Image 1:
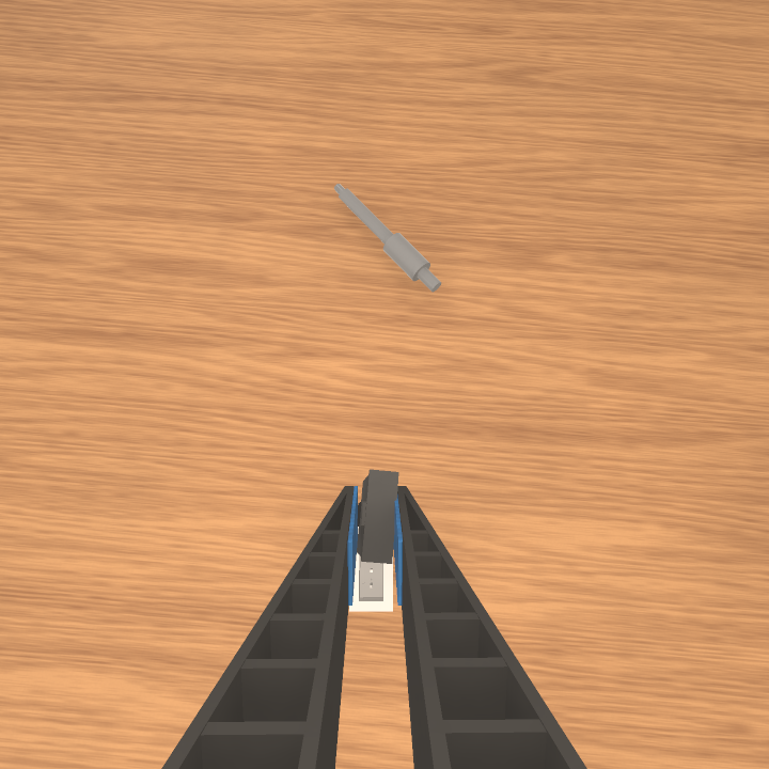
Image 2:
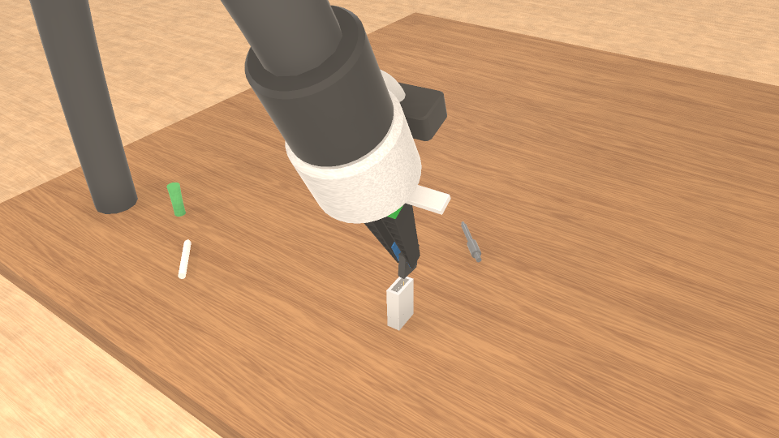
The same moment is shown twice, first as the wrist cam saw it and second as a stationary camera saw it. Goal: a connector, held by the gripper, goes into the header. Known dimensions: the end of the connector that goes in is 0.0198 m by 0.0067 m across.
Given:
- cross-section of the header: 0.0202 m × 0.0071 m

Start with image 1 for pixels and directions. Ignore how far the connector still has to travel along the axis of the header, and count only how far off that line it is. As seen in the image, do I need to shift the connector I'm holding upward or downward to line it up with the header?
downward

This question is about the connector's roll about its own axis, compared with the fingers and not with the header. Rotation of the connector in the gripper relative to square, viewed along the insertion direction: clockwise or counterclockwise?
Clockwise

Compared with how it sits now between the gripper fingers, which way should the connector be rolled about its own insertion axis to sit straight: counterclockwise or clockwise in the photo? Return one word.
counterclockwise

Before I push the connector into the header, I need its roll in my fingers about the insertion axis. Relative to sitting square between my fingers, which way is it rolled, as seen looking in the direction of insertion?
Clockwise

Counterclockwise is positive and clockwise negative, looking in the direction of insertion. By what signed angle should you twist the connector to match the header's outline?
+5°

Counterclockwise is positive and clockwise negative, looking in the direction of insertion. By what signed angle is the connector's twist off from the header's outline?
-5°

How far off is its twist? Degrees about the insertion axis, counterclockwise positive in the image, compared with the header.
-5

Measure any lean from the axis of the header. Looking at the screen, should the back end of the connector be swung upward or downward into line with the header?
upward

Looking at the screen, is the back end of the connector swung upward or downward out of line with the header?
downward

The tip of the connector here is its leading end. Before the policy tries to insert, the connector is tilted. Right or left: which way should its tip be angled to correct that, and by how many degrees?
Right, 5 degrees

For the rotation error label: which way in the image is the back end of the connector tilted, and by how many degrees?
Right, 5°
